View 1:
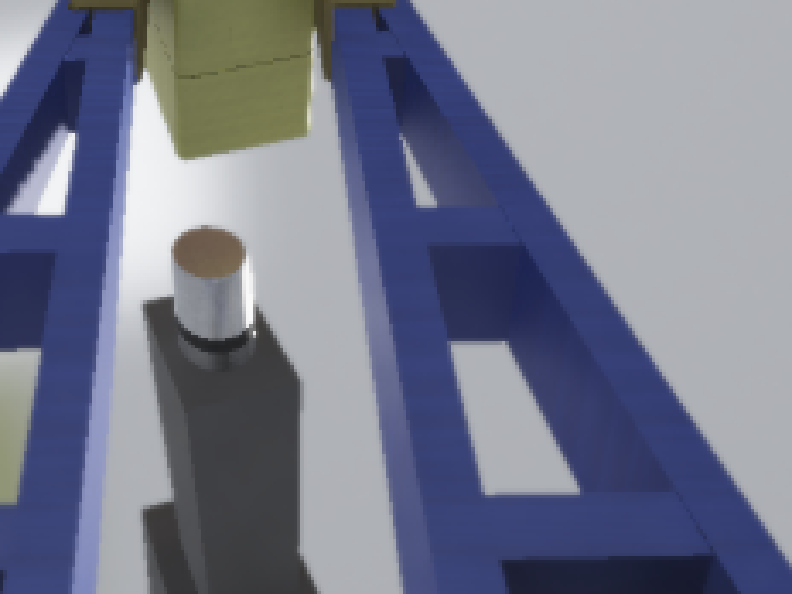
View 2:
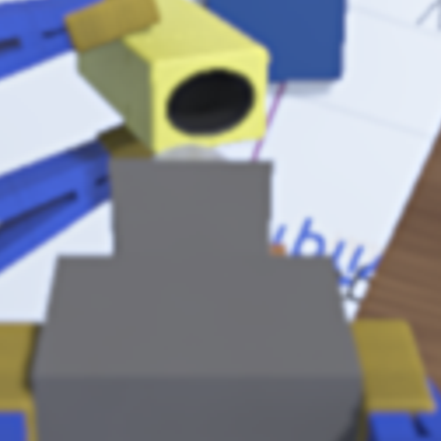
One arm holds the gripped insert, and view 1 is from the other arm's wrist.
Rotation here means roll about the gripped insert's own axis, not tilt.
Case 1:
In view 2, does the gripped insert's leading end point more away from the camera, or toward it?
Away
